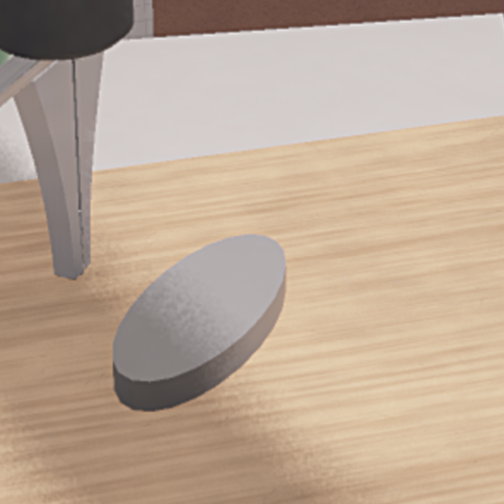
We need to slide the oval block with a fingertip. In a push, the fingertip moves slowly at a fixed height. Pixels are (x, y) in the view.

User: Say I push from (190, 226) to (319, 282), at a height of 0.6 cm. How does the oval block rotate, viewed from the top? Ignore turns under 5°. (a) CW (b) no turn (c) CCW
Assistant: a
